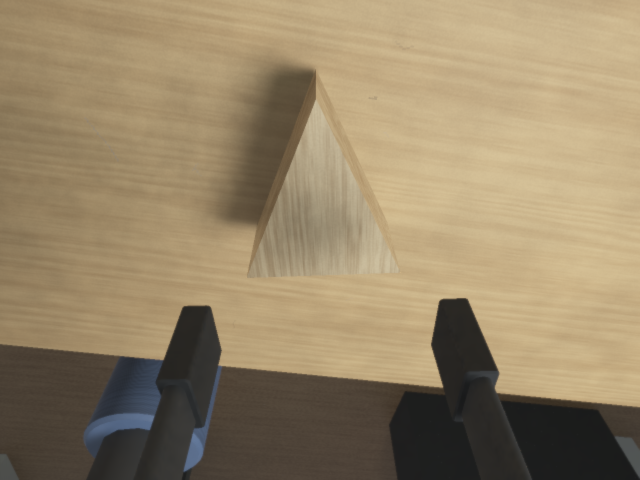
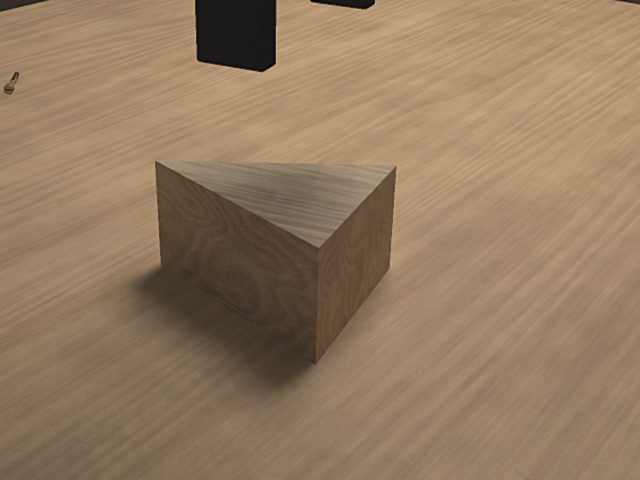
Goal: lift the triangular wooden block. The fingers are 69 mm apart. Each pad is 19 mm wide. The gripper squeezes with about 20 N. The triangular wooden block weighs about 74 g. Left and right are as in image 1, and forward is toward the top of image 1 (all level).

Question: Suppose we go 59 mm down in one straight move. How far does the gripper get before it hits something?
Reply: All the way
